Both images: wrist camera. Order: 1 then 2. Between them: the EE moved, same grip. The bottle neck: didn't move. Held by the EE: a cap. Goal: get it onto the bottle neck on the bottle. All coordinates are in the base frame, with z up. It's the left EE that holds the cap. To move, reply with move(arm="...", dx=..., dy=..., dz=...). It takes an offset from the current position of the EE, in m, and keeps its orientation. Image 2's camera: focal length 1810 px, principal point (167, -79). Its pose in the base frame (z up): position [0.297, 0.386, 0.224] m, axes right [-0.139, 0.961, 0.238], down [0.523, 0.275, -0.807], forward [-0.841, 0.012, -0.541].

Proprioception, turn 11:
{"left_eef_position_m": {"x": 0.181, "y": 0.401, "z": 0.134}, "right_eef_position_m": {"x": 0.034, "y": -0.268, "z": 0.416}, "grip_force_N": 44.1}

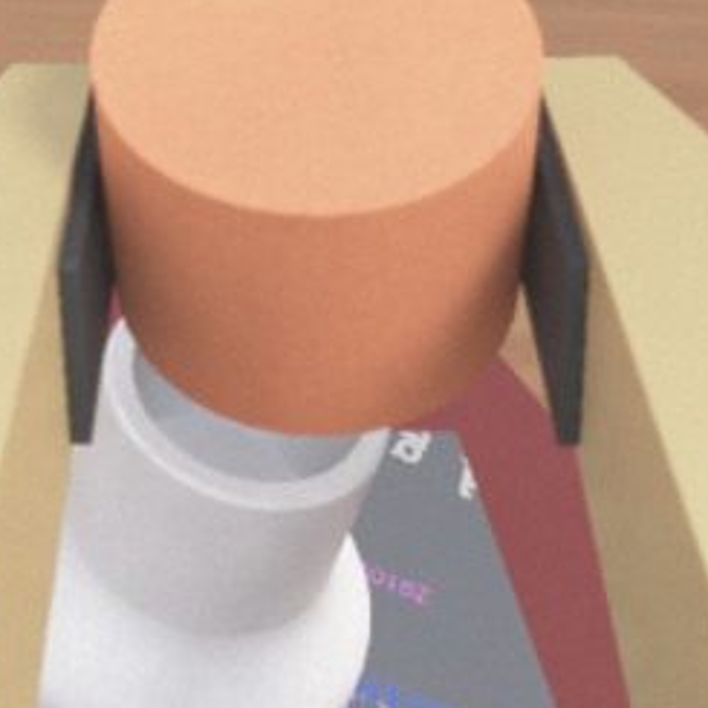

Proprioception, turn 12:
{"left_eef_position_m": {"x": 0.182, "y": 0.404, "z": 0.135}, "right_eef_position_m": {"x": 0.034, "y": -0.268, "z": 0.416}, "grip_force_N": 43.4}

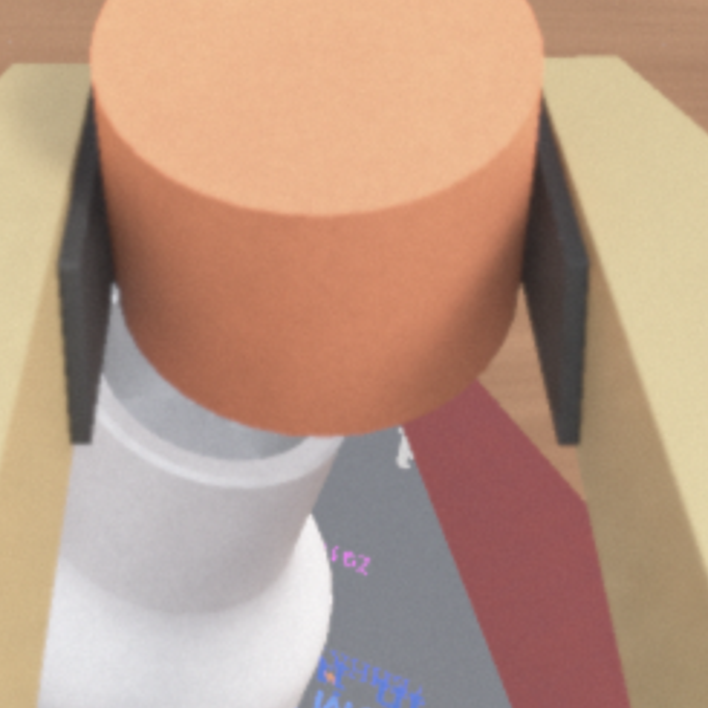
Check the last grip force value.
43.4 N
